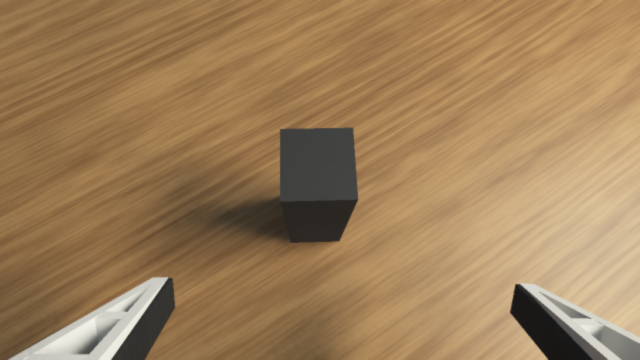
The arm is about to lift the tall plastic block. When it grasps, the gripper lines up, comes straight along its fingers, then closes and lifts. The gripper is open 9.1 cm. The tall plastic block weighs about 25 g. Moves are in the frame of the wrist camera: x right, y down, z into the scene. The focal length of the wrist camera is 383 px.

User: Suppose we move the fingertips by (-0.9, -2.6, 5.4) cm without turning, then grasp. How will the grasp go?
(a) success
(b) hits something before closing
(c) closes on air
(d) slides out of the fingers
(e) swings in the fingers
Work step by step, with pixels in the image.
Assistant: Open fingertips: (201, 190) and (423, 196)
Their height above the table: 1.0 cm
Way in: clear.
The fingers overlap it by 3.9 cm from their tips.
Width at the pads: 2.0 cm
Once gripped, the pads press on it head-on.
Weight: about 25 g
Center of mass: (315, 196)
The pads can hold that.
Answer: a
